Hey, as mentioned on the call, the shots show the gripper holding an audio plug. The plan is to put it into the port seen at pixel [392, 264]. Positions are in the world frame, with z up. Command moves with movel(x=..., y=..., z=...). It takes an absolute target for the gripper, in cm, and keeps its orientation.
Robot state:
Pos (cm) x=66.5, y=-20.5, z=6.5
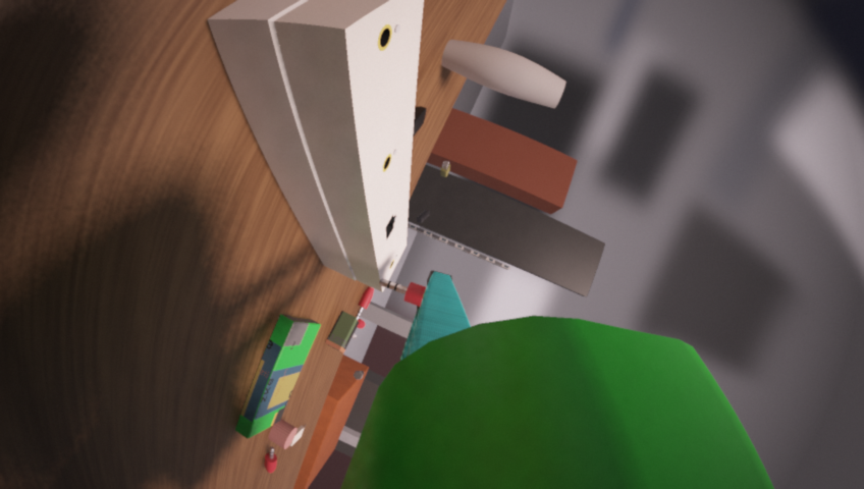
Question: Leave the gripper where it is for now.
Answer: movel(x=66.5, y=-20.5, z=6.5)
